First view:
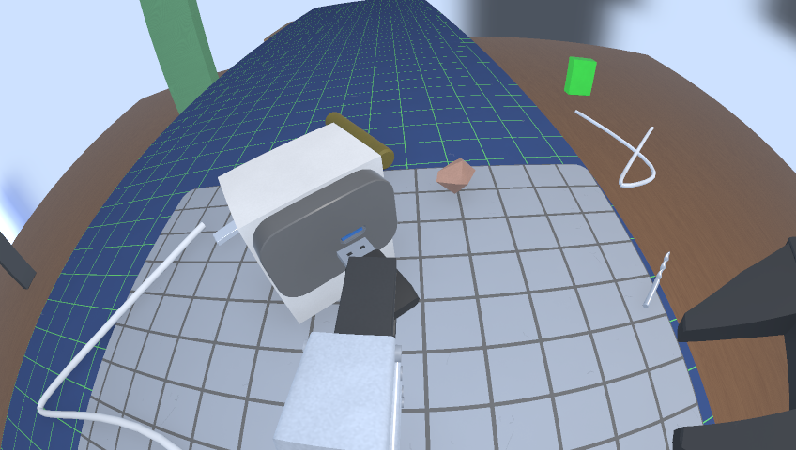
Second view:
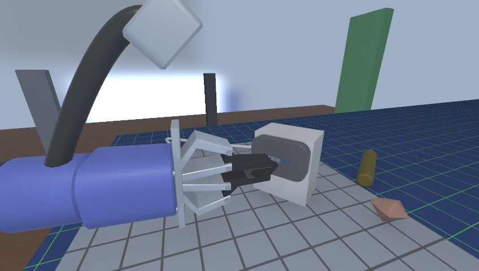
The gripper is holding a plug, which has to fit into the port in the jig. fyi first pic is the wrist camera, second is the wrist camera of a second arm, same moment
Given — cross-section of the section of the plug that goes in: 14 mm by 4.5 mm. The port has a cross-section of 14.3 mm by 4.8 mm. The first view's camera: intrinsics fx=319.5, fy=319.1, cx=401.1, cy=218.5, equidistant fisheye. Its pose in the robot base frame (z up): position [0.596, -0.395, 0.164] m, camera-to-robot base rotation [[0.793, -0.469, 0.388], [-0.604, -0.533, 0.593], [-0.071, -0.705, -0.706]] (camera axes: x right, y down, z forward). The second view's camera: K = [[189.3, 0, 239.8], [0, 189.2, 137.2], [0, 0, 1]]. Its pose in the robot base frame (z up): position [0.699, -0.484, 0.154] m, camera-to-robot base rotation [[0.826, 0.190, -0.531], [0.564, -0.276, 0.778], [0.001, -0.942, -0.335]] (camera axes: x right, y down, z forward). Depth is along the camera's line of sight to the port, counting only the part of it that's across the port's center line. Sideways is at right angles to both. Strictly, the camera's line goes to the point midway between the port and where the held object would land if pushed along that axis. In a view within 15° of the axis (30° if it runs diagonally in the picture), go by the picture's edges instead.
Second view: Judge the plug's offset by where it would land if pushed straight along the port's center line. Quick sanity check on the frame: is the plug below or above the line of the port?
Above
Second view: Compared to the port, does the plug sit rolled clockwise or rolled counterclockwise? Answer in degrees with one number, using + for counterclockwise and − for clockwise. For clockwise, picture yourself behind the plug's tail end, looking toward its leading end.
-4
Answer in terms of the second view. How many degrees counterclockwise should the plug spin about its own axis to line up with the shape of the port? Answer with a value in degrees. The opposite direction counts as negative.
4
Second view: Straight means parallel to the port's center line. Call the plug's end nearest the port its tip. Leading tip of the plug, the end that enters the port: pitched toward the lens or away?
Toward the lens
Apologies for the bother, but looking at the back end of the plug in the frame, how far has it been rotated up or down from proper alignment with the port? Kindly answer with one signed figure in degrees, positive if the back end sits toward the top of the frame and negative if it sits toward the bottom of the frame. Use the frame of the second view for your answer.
-2°
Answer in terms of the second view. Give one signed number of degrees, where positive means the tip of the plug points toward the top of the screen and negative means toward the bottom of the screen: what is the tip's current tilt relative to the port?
2
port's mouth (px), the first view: [353, 235]
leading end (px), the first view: [351, 247]
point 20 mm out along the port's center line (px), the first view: [377, 261]
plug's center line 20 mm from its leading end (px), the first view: [378, 279]
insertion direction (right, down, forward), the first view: [-0.60, -0.53, 0.59]
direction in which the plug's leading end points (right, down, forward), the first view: [-0.61, -0.58, 0.54]
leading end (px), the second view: [274, 159]
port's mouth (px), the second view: [283, 162]
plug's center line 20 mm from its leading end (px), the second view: [265, 167]
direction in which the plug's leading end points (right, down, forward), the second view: [0.57, -0.34, 0.75]
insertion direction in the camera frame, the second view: [0.56, -0.28, 0.78]
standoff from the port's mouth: 11.2 mm
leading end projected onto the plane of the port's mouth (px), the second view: [278, 155]
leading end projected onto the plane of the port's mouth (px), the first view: [338, 232]
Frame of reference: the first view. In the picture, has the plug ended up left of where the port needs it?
Yes
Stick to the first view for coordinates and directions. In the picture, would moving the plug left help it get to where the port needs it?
No
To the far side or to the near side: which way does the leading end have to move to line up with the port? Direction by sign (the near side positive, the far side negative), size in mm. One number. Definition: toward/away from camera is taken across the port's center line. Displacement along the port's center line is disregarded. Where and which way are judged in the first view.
-8.3
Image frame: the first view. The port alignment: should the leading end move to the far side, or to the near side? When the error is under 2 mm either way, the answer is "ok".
far side
